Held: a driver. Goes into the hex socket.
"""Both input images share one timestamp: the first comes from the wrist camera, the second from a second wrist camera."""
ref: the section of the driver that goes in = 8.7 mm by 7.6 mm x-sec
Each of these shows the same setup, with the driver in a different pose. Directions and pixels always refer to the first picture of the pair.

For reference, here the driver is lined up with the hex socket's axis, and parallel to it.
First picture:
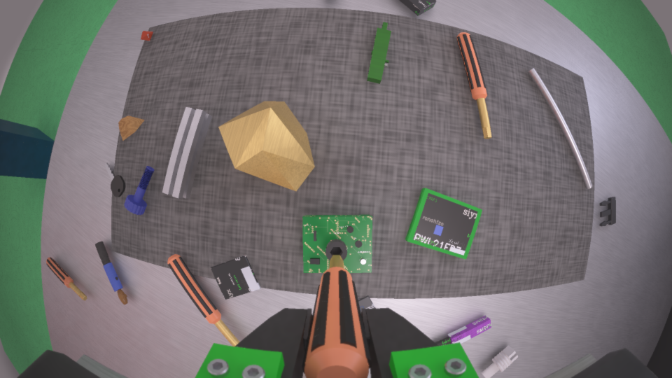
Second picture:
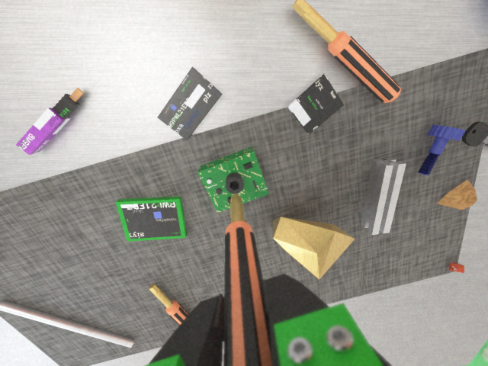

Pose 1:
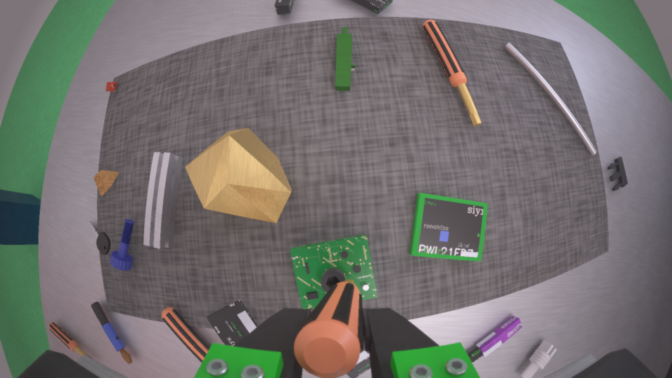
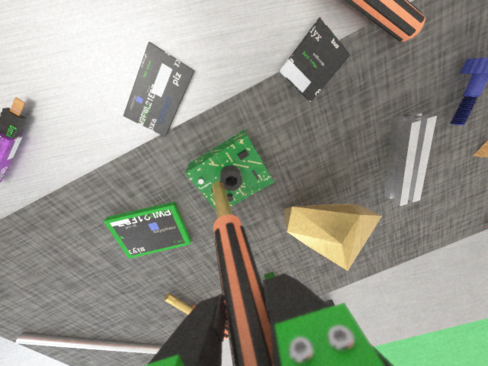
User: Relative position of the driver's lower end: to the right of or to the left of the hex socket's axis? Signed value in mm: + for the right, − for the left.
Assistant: 10.3
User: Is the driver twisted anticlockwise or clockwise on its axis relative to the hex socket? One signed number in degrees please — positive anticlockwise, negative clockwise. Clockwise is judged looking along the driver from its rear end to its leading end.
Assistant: -10.4
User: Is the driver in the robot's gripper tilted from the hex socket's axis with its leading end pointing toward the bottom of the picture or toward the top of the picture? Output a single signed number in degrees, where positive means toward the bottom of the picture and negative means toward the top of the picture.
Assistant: 6.2
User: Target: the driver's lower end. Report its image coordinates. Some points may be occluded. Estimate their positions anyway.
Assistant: (348, 284)

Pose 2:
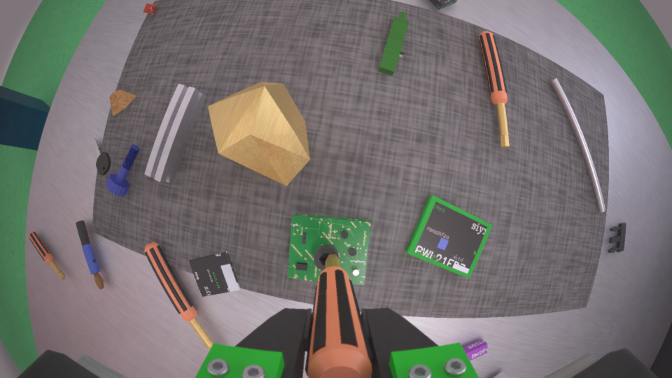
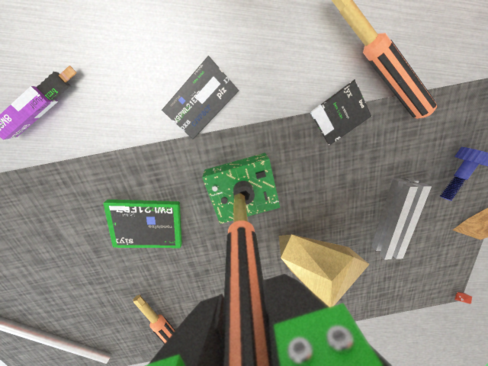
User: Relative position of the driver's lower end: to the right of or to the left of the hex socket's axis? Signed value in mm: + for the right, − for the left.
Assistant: 4.0
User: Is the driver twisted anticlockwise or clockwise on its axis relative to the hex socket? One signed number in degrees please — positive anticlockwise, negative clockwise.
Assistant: 8.8
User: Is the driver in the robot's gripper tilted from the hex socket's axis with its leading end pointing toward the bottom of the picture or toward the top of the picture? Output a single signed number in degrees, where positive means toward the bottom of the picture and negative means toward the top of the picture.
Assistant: -0.1
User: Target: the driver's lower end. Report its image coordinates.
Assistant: (332, 259)

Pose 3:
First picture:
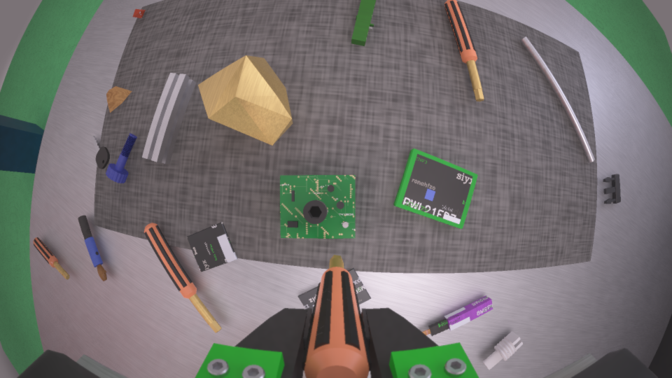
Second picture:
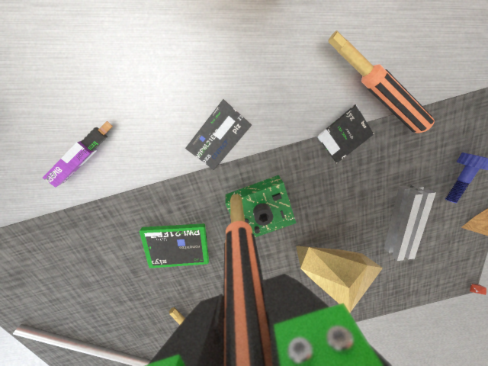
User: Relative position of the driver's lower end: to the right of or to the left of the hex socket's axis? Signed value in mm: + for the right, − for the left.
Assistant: 14.5
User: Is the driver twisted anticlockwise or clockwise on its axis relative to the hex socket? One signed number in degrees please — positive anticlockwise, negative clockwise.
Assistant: -8.8
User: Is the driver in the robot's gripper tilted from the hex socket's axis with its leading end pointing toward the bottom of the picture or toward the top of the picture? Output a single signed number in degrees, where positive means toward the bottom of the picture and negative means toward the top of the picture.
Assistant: 0.0
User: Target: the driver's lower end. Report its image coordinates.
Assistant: (336, 260)

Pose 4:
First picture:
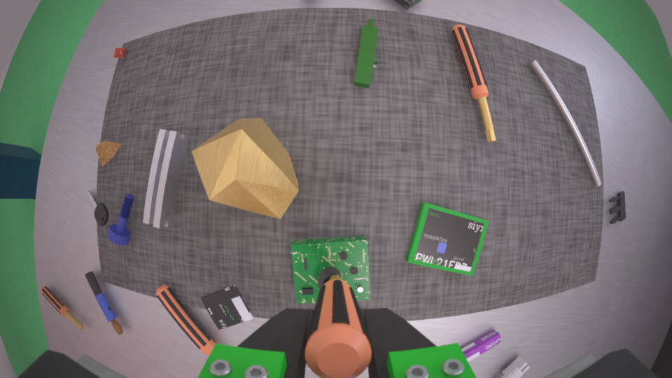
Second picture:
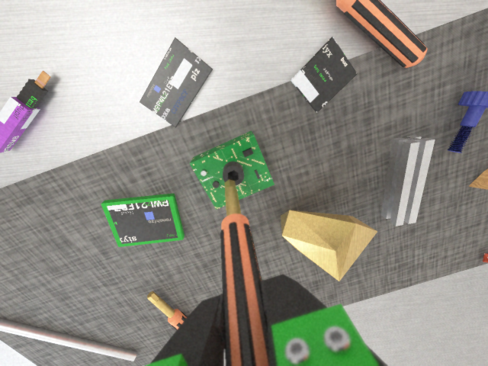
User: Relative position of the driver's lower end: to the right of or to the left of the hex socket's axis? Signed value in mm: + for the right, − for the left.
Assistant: 3.9
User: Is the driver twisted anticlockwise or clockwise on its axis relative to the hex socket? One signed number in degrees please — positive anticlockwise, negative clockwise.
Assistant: 13.7
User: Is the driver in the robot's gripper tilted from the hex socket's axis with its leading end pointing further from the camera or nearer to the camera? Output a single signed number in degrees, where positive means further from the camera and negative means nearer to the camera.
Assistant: 9.5
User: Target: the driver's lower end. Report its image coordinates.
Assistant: (335, 280)
